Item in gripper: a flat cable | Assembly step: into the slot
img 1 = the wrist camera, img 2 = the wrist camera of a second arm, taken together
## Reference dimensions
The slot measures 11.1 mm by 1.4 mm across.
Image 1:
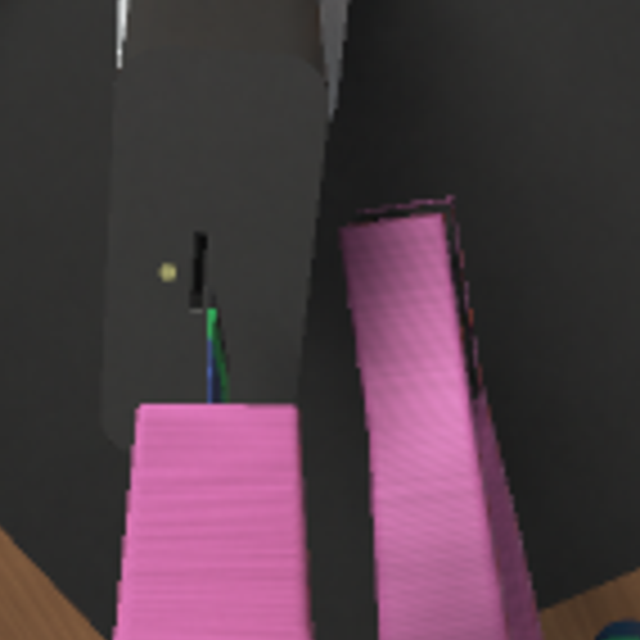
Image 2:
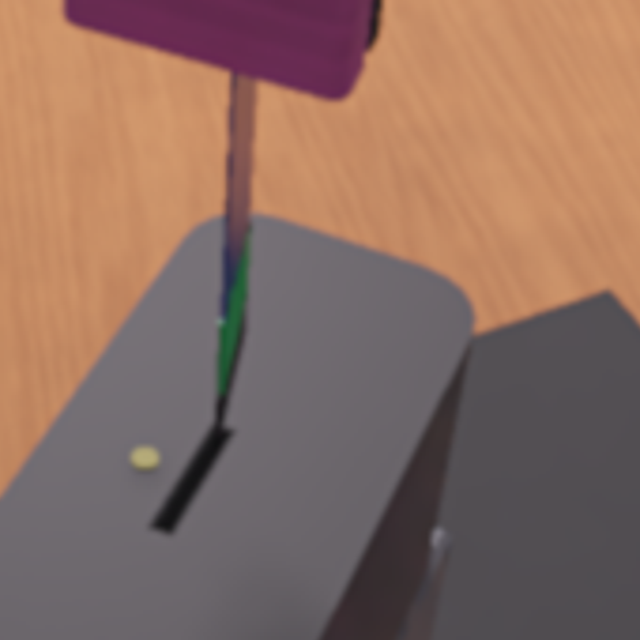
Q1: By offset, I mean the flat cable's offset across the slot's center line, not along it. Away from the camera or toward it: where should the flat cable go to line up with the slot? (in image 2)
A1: Away from it

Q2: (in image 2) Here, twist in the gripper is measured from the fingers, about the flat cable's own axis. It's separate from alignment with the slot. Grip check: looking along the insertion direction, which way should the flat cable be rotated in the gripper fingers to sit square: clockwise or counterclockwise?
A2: Clockwise

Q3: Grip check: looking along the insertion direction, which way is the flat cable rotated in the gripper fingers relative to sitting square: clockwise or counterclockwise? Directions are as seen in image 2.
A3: Counterclockwise

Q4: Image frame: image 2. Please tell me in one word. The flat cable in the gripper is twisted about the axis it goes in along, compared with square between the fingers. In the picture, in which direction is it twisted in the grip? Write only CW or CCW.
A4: CCW

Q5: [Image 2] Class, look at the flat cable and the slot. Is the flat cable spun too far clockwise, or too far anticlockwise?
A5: anticlockwise

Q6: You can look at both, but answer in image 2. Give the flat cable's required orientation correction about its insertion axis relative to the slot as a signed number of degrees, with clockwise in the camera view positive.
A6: 13.3°

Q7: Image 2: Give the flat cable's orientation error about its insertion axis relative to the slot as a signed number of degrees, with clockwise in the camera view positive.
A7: -13.3°

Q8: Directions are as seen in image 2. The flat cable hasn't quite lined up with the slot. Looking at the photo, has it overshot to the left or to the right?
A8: It has overshot to the right.

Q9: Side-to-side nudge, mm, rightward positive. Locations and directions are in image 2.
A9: -2 mm
